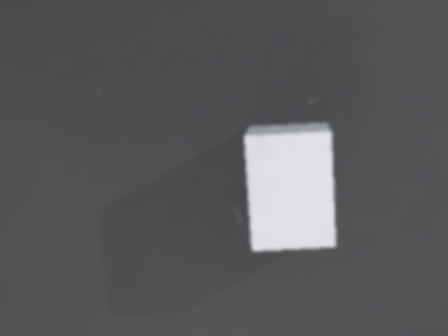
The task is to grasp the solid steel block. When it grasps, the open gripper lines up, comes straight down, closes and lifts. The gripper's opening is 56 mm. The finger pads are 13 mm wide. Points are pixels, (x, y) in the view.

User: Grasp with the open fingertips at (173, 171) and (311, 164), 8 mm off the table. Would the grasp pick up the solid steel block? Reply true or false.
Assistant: false
